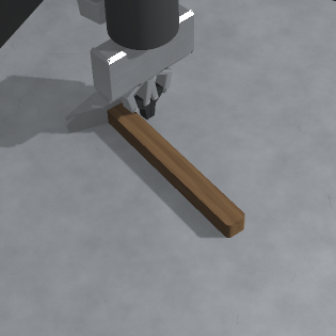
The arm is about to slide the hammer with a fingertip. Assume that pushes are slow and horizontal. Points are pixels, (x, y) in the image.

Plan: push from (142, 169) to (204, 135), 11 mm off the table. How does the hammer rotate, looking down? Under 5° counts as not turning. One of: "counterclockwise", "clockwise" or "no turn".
counterclockwise
